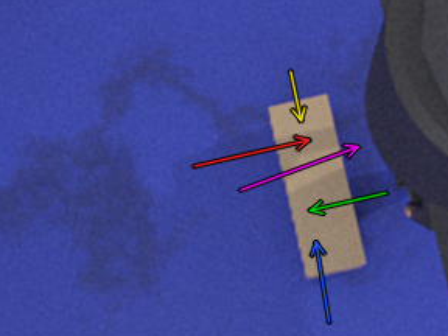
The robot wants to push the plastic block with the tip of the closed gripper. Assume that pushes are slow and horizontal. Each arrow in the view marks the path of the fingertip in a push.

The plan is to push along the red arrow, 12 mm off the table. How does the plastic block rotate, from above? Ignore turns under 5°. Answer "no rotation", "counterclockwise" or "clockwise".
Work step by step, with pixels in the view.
The push goes from (194, 166) to (308, 140).
In the view, it goes mostly right.
The center of mass is at (316, 190).
The push's line passes above the center of mass.
Pushing right, above the center of mass, turns it clockwise.
Answer: clockwise
